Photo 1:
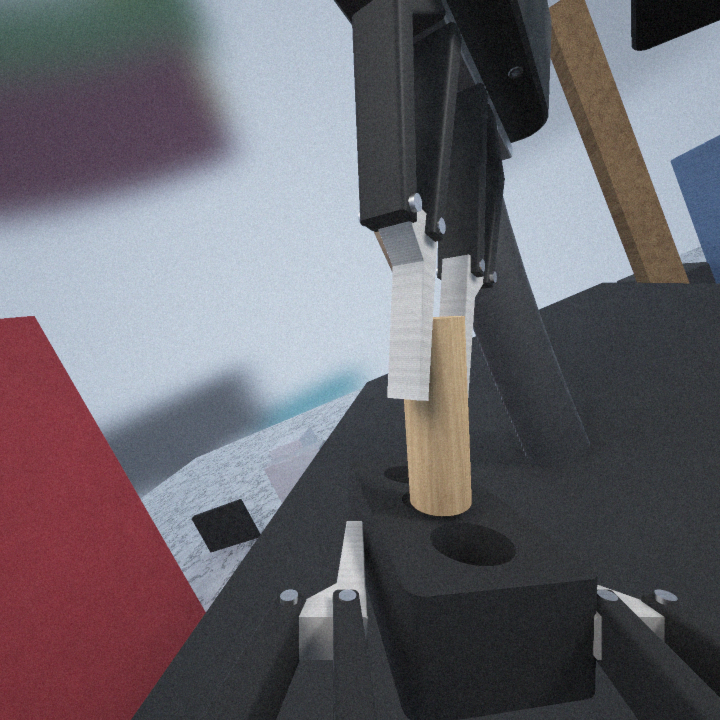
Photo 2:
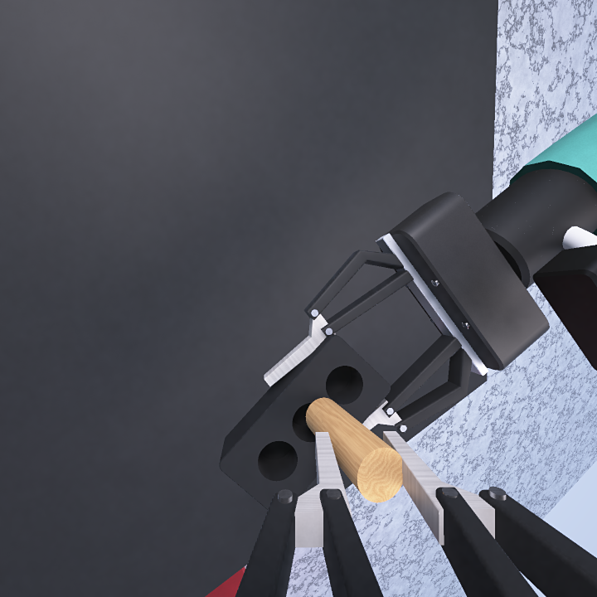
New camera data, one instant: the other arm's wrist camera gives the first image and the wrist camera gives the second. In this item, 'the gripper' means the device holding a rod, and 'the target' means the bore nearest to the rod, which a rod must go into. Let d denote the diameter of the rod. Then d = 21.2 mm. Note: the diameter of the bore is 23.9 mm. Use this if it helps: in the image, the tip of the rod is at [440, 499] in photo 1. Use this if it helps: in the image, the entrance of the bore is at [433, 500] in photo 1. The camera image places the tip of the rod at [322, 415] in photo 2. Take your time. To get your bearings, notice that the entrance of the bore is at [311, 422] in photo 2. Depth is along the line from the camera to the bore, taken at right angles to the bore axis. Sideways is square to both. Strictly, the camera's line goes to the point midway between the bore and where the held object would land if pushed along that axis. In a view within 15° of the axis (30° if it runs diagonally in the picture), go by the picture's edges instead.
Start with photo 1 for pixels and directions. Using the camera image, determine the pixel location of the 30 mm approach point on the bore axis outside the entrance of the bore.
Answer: [434, 421]
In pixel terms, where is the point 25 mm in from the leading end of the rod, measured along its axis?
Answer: [436, 431]
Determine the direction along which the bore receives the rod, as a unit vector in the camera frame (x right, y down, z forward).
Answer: [0.00, 1.00, 0.02]
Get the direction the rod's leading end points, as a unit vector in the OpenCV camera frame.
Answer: [0.08, 0.99, 0.13]
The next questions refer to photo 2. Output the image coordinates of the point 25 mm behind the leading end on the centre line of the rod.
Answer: [340, 433]
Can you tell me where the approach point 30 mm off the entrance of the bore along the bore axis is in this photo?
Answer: [323, 446]
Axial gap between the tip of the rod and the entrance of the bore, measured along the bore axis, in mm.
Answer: 3.8 mm
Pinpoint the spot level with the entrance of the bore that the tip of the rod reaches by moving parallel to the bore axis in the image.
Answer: [321, 413]
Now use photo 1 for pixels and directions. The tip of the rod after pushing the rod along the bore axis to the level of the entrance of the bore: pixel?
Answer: [440, 509]
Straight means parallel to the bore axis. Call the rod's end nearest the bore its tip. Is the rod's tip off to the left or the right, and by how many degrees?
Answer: The right, 3.1°
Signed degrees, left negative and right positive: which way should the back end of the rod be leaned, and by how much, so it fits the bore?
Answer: +3.1°
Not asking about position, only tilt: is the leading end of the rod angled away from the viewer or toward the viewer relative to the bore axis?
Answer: away
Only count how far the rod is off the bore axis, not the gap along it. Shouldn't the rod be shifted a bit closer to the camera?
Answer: No
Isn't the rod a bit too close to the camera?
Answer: Yes
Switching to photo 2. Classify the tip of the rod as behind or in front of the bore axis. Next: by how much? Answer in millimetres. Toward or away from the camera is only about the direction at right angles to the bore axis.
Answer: 1.9 mm in front
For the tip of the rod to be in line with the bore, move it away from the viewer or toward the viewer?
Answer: away
